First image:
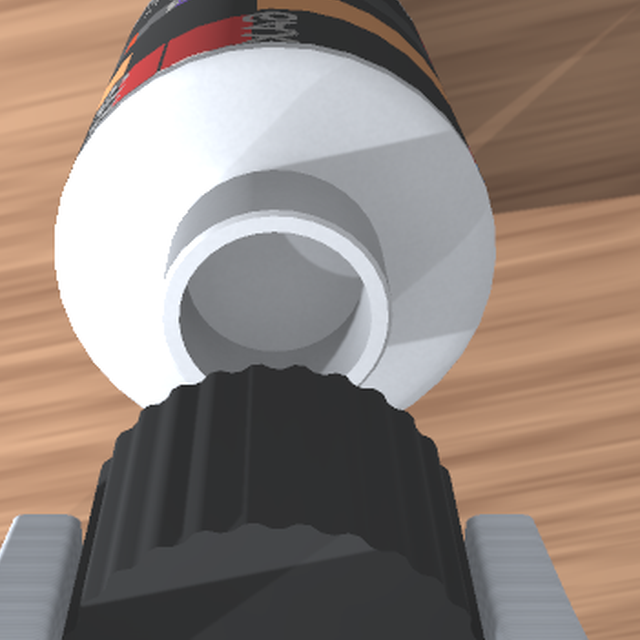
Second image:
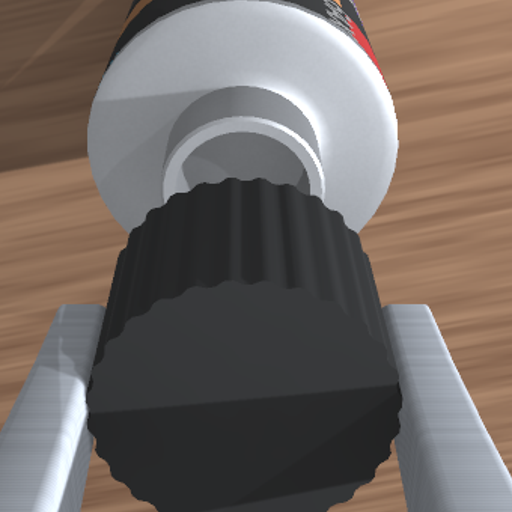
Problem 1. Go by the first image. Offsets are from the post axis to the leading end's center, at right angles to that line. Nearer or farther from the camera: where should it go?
nearer
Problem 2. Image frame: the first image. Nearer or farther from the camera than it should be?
farther
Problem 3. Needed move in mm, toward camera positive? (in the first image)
4.3 mm
